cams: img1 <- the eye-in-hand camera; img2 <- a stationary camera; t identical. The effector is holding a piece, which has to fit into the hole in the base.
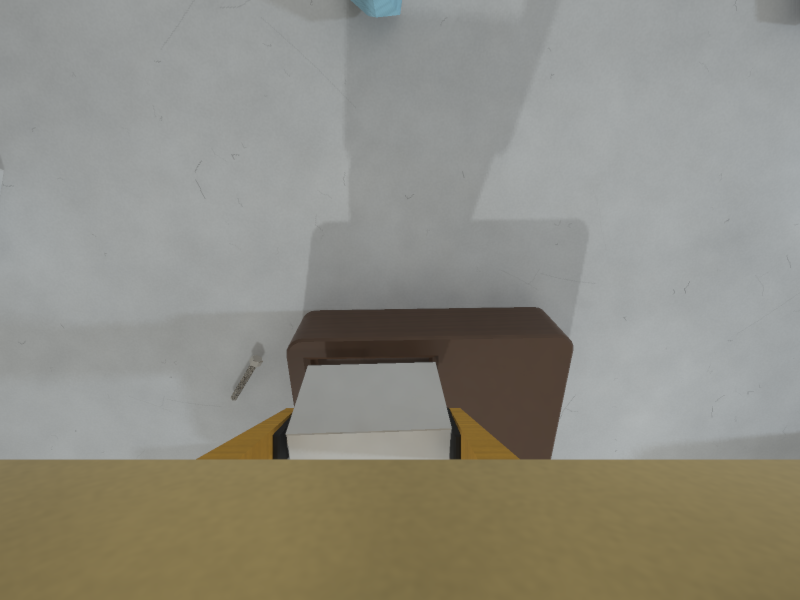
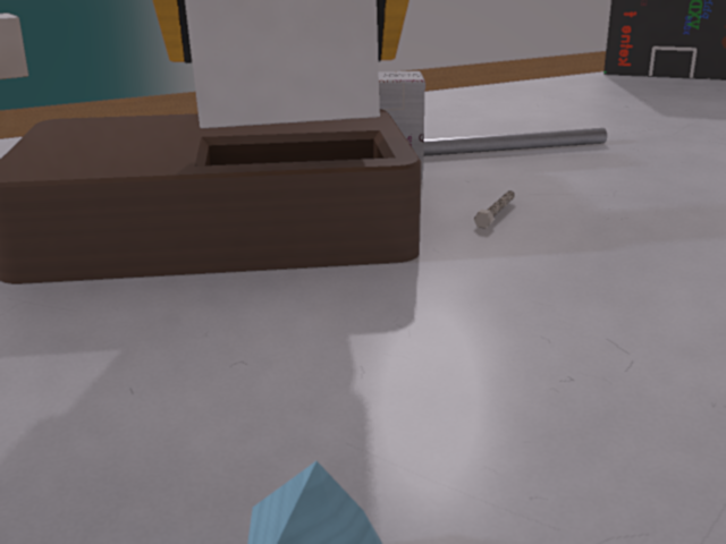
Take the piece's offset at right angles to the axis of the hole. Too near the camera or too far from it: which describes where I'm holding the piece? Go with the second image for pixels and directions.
Too near the camera.
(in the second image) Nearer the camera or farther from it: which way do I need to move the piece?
Farther from it.
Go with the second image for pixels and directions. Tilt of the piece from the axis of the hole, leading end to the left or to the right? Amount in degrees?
2° right
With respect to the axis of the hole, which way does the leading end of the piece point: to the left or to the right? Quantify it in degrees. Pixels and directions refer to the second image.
2° right
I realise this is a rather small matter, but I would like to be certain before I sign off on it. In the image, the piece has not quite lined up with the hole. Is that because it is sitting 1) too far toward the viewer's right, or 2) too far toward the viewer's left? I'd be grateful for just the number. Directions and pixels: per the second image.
2
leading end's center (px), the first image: (373, 390)
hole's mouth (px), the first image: (372, 389)
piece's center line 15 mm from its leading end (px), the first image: (372, 420)
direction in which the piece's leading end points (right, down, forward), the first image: [-0.05, -0.40, 0.92]
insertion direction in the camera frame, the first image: [-0.02, -0.39, 0.92]
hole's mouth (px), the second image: (293, 146)
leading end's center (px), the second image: (289, 113)
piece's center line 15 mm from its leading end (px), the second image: (284, 52)
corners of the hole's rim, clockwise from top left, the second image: (208, 138), (373, 132), (387, 156), (203, 163)
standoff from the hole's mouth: 10.8 mm
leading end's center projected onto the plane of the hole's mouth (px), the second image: (291, 154)
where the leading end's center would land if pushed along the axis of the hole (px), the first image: (374, 372)
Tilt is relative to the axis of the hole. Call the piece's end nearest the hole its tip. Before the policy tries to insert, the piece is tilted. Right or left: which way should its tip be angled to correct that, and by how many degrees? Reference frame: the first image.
Right, 2 degrees
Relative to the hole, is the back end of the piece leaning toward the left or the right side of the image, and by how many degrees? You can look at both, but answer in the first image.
Toward the right side, 2 degrees
